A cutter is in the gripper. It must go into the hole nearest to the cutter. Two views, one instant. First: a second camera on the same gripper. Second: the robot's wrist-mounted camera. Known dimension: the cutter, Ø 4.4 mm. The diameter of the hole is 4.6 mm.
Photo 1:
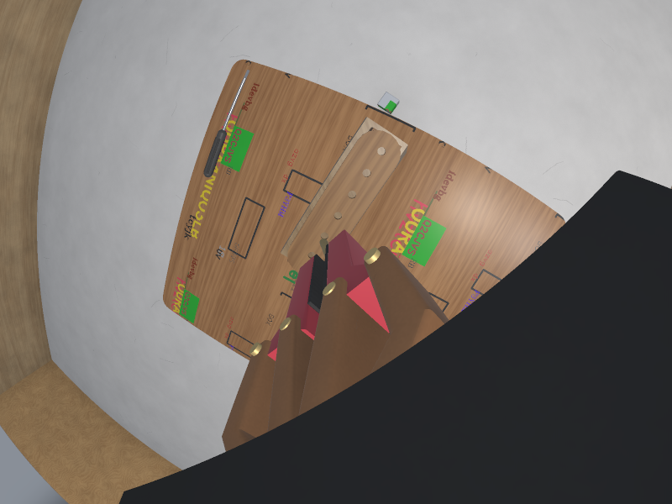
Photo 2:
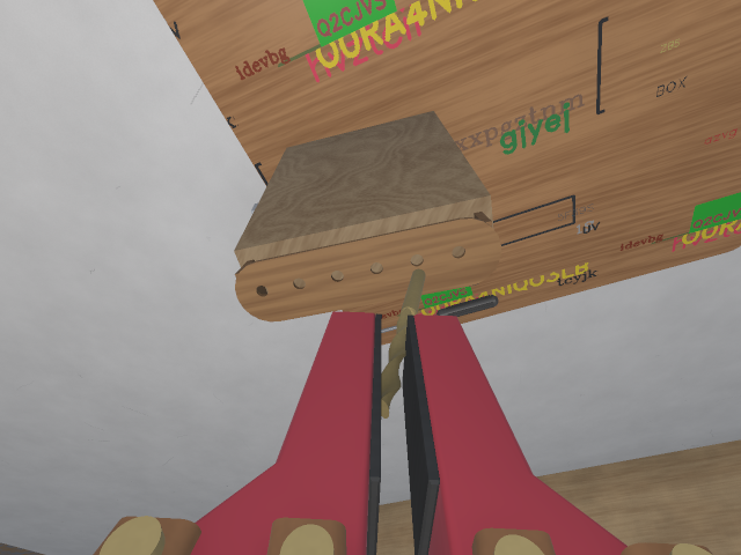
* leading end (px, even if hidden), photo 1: (323, 242)
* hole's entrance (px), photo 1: (324, 236)
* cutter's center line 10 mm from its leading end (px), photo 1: (325, 246)
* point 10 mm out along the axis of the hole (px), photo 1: (323, 242)
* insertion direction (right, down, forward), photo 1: [0.01, -0.40, 0.92]
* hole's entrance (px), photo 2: (417, 260)
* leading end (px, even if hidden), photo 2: (419, 274)
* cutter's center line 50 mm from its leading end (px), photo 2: (393, 371)
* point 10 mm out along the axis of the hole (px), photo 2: (419, 271)
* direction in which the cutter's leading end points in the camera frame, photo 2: [0.23, -0.40, 0.89]
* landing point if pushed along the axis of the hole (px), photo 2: (416, 261)
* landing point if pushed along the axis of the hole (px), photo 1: (324, 235)
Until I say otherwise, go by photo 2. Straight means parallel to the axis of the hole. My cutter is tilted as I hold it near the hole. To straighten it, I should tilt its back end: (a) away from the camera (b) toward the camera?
a
